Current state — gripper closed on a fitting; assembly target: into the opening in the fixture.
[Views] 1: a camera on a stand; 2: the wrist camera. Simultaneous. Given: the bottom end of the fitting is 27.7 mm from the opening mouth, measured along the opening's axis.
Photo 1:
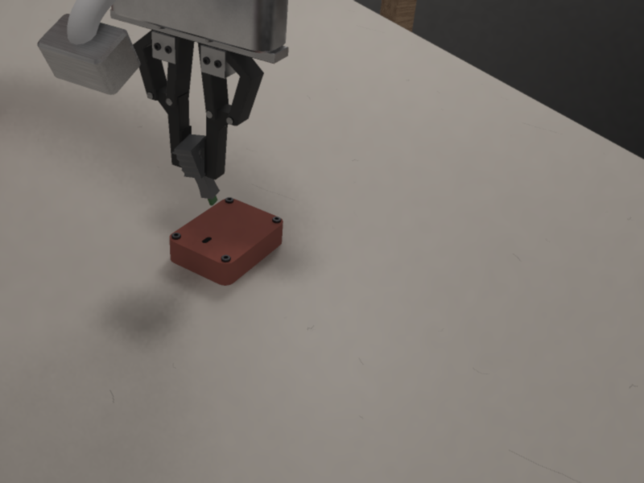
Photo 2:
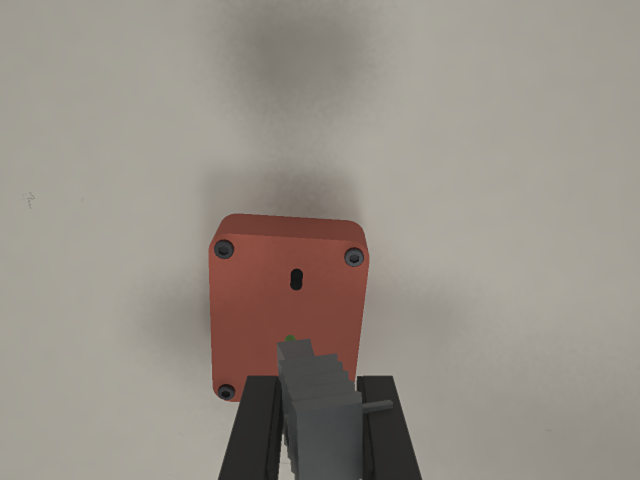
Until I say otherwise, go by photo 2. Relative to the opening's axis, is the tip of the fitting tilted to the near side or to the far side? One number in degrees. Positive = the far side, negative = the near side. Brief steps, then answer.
Tip at (290, 346)
30 mm back along its center line: (310, 397)
If it were straight, that would be at (283, 421)
The difference has a component of 22.1 px to the near side
At about 3.18 px/mm, that's 22.1 / 3.18 = 6.9 mm
Its back end leans asin(6.9 / 30) = 13° that way, so its tip points to the far side
So: +13
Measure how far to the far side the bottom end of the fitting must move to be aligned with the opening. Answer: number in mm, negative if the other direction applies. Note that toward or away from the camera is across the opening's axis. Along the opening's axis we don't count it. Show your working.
Photo 2: tip at (290, 346), opening at (296, 279)
Photo 1: tip at (213, 202), opening at (206, 240)
Let g be the gap along the axis, d the offset away from photo 2's camera, and s the offset to the right in photo 2
s ≈ -0.1 mm
In photo 2 it looks 20.0 mm out along the axis: 0.49 g + 0.87 d = 20.0
In photo 1 it looks 25.9 mm out along the axis: 0.82 g + 0.43 d + 0.37 s = 25.9
Solving: g = 27.8 mm, d = 7.3 mm
So: -7.3
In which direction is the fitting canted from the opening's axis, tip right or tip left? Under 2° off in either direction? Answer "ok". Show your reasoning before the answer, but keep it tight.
Tip at (290, 346)
30 mm back along its center line: (310, 397)
If it were straight, that would be at (283, 421)
The difference has a component of 25.1 px right
At about 4.14 px/mm, that's 25.1 / 4.14 = 6.1 mm
Its back end leans asin(6.1 / 30) = 12° that way, so its tip points left
So: Left
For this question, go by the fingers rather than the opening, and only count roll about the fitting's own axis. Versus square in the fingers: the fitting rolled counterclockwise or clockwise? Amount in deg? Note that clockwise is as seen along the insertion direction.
Counterclockwise, 1°
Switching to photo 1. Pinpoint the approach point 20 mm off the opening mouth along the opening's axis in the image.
(206, 216)
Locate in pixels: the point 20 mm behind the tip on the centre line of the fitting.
(204, 179)
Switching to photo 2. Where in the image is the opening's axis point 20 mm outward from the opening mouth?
(293, 311)
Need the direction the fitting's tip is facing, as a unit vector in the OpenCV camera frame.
[-0.22, -0.20, 0.95]
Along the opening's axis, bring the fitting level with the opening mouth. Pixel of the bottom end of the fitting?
(294, 298)
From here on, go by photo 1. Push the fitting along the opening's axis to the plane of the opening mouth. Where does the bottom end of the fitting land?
(213, 235)
